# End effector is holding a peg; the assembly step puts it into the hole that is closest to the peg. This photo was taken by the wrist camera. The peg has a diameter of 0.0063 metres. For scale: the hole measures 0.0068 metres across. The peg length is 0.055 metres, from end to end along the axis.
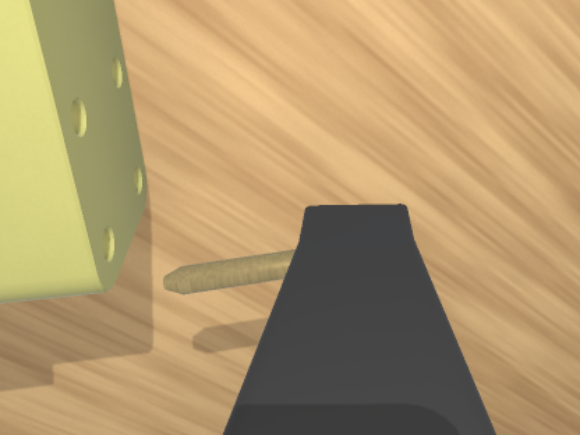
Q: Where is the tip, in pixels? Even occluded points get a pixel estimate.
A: [165, 283]

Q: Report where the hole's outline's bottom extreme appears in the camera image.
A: [108, 259]

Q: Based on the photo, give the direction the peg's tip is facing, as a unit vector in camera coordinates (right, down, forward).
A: [-0.98, 0.12, -0.14]

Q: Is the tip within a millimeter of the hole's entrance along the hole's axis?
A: no

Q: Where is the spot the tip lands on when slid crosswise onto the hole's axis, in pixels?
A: [164, 238]

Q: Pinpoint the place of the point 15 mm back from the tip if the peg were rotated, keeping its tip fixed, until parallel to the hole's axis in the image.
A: [234, 275]

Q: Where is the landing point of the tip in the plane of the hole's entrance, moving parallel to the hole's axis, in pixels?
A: [108, 288]

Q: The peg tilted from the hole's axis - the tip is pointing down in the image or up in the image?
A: down

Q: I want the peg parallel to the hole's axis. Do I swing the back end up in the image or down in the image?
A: down

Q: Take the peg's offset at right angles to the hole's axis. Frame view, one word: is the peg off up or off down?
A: down

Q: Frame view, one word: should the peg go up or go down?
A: up
